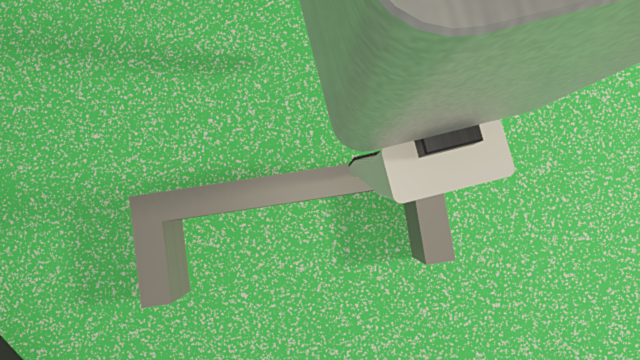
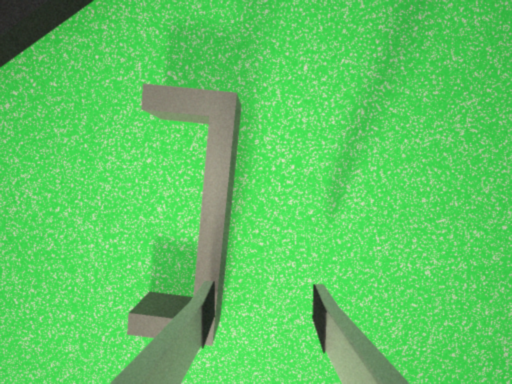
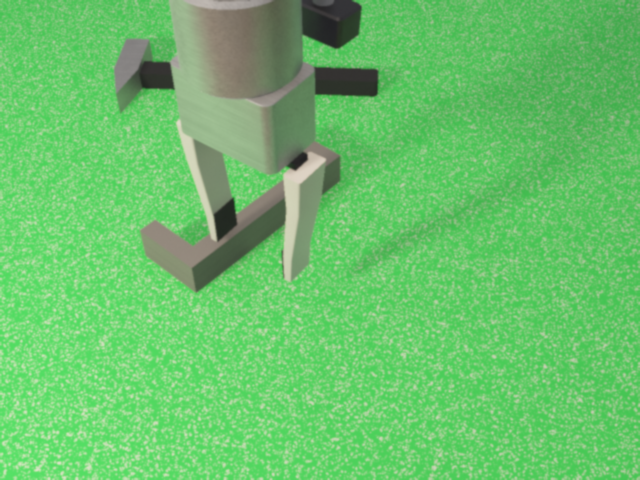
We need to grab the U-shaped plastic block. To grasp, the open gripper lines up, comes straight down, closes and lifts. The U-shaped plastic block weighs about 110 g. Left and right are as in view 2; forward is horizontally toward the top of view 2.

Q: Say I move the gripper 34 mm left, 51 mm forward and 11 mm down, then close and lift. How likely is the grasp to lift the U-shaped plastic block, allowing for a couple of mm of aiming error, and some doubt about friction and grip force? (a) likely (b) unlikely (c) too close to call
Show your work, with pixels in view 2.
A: Open fingertips: (167, 216) and (259, 217)
Their height above the table: 26 mm
Way in: clear.
The fingers overlap it by 4 mm from their tips.
Width at the pads: 17 mm
Once gripped, the pads press on it head-on.
Weight: about 110 g
Center of mass: (202, 217), 10 mm horizontally from the middle of where it's gripped
The pads can hold that.
Answer: a
